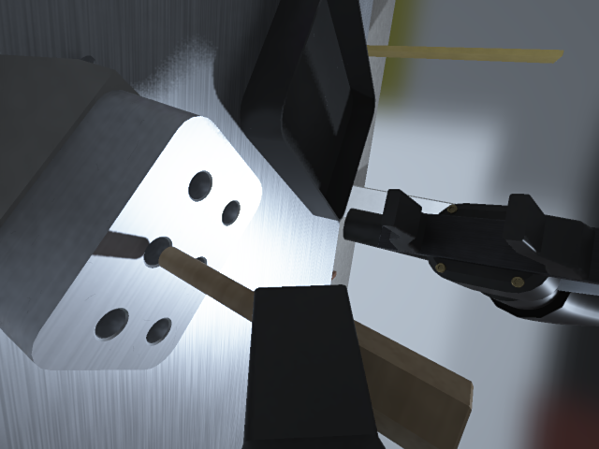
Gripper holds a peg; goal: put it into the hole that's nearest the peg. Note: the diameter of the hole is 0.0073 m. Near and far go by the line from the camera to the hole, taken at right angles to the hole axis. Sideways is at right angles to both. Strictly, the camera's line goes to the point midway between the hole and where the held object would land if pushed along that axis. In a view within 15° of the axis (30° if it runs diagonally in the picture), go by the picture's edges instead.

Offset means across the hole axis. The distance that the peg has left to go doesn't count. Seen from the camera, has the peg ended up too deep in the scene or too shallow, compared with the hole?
Too shallow
